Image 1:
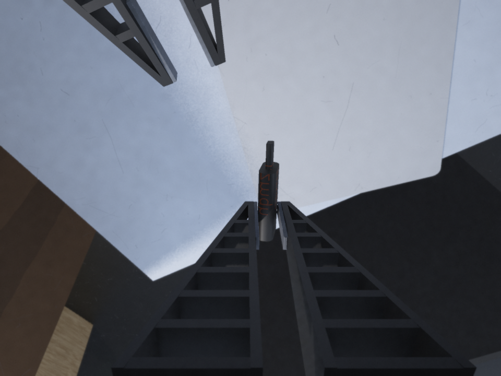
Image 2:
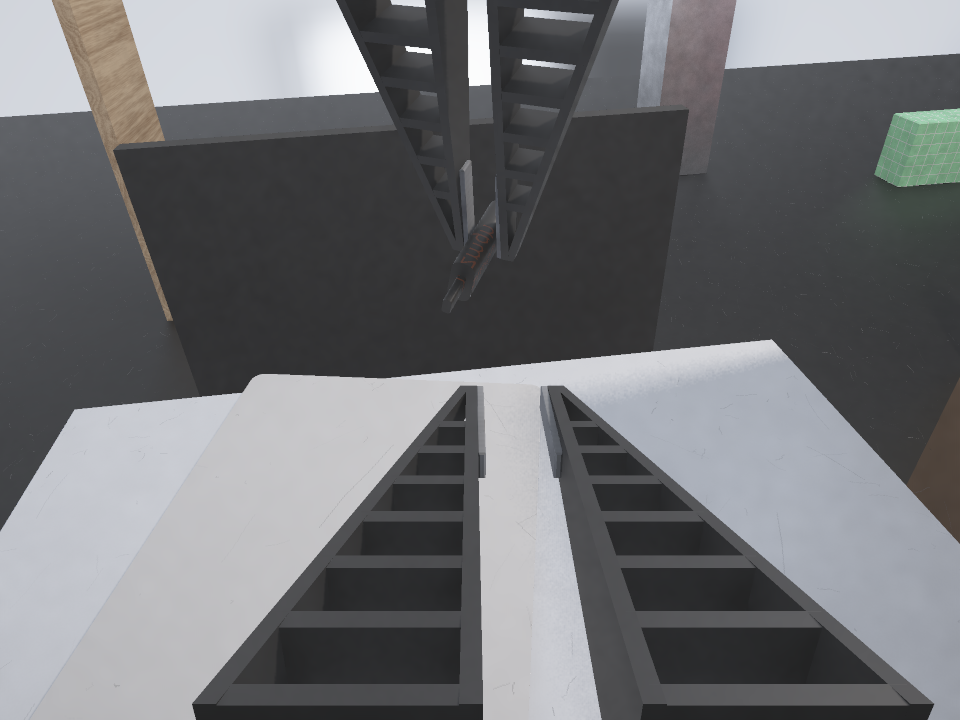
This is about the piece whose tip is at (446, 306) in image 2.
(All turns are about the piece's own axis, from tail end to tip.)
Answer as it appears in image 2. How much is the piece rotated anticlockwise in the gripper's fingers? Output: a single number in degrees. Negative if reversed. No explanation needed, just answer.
-13
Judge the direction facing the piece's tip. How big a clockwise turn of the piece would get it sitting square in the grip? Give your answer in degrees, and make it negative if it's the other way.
-13
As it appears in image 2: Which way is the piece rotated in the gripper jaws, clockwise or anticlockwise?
Clockwise
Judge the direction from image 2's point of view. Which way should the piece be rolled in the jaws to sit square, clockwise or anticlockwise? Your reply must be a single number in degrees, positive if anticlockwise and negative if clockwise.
13
